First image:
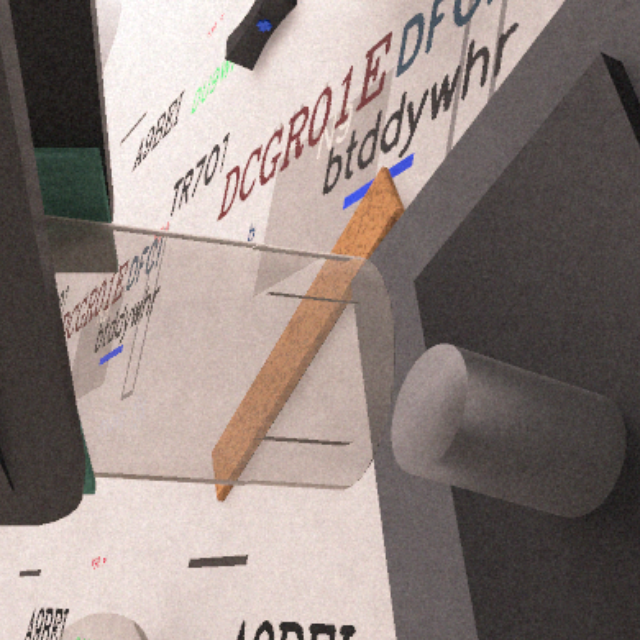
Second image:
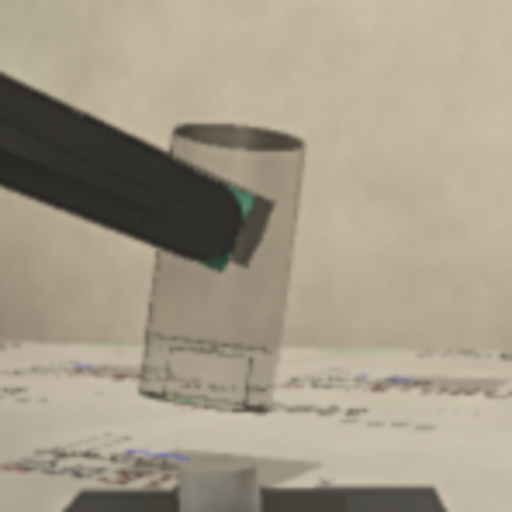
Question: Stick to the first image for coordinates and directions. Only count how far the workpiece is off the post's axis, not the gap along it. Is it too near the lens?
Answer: Yes

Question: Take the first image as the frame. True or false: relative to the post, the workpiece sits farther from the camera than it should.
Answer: False

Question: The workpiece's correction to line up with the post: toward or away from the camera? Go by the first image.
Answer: Away

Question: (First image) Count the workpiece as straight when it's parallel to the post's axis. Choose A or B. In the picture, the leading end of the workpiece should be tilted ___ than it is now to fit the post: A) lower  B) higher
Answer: A

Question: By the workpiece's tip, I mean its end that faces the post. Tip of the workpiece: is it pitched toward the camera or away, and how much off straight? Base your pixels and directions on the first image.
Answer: Toward, 3.2°

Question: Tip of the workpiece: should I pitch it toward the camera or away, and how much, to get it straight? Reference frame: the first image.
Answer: Away, 3.2°

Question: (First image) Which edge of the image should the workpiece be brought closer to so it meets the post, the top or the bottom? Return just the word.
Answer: bottom

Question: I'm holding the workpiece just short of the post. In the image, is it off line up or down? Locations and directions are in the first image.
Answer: up
